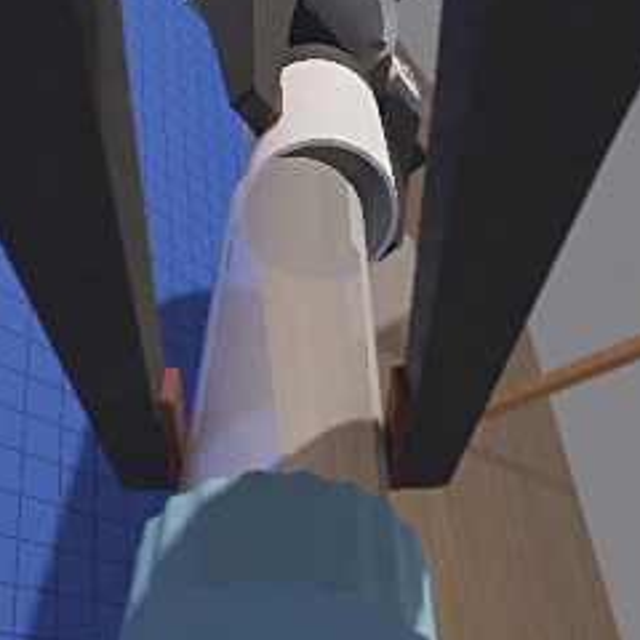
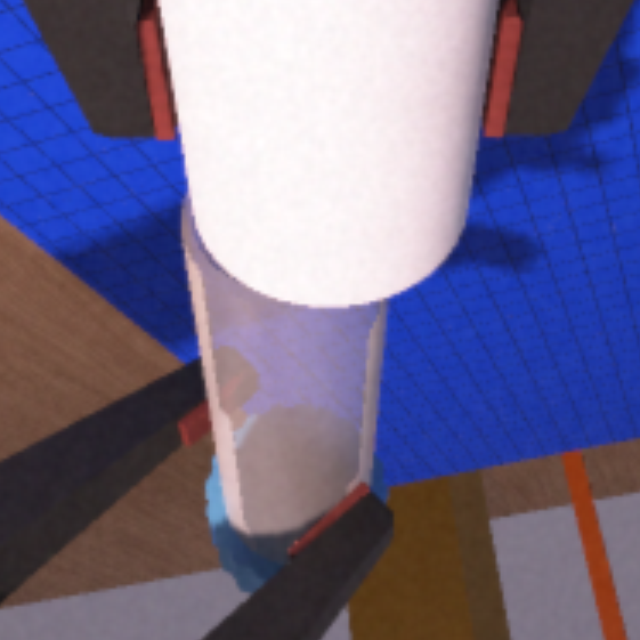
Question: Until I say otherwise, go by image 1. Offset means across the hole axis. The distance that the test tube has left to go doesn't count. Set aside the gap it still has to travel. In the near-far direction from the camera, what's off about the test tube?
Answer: It's too near the camera.
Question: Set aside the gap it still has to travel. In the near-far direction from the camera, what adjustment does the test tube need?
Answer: Move it farther from the camera.
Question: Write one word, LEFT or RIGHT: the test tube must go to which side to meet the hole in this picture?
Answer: RIGHT
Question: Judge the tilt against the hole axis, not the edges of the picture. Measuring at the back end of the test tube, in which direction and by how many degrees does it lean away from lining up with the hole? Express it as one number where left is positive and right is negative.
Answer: +2°
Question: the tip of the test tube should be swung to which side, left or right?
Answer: left
